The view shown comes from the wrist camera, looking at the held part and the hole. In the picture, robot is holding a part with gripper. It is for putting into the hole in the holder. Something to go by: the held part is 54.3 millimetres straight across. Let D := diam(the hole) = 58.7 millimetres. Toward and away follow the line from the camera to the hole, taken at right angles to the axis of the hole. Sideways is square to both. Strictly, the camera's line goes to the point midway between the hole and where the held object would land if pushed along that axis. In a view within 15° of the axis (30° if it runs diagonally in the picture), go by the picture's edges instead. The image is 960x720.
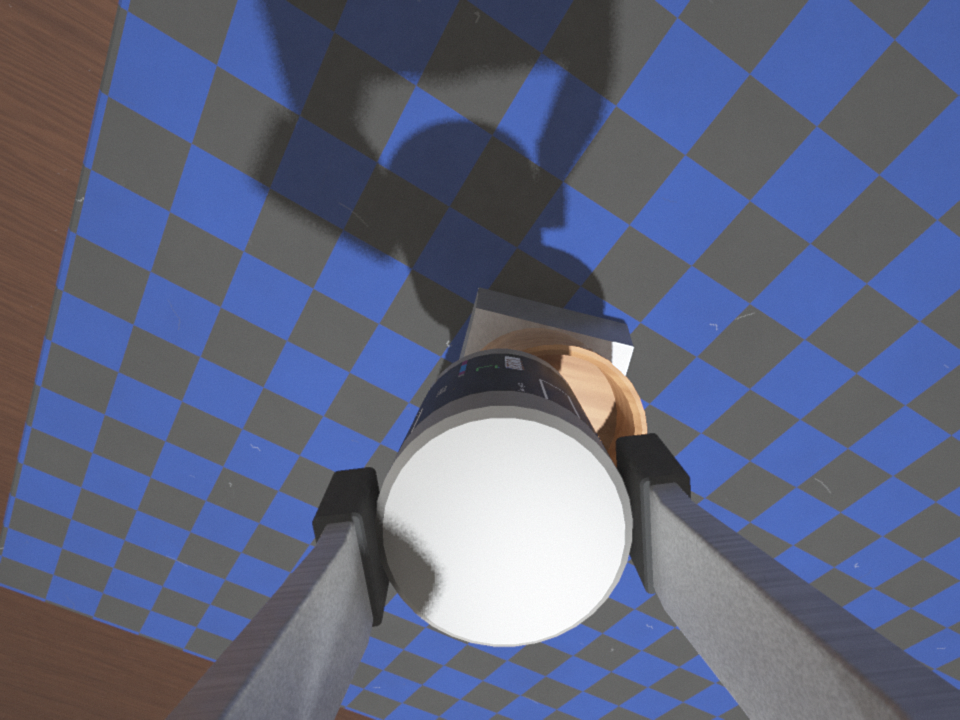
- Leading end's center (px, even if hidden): (500,427)
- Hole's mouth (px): (552,439)
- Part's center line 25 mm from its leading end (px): (500,451)
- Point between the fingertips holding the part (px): (501,503)
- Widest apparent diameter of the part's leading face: 149 px
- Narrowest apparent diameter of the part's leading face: 143 px
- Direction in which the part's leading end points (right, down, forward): [0.03, -0.17, 0.98]
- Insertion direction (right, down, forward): [-0.04, -0.17, 0.98]
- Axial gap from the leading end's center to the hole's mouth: 3.5 mm
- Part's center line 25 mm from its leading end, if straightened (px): (506,450)
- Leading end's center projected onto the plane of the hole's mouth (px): (499,424)
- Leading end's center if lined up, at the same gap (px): (554,442)
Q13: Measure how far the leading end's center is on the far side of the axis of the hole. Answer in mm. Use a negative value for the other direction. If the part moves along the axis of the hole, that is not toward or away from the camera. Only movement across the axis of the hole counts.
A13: -12.0
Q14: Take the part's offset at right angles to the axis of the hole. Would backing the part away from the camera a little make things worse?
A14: No
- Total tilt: 4 deg
